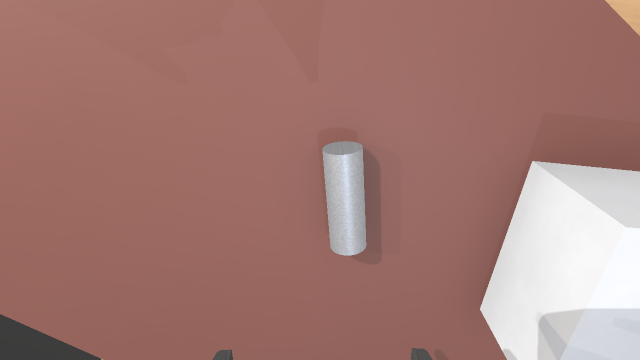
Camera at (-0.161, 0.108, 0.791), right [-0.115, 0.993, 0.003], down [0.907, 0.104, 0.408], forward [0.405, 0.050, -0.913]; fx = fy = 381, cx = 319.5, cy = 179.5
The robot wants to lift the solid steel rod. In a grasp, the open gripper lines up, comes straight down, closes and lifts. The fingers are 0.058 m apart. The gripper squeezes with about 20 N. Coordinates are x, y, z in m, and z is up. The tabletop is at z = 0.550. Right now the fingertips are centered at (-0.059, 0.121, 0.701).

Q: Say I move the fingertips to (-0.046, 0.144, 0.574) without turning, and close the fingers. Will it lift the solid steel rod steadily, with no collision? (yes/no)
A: no

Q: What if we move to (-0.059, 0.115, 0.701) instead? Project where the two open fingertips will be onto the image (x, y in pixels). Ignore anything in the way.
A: (213, 352) and (392, 351)

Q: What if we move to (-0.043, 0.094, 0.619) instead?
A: (213, 246) and (322, 245)
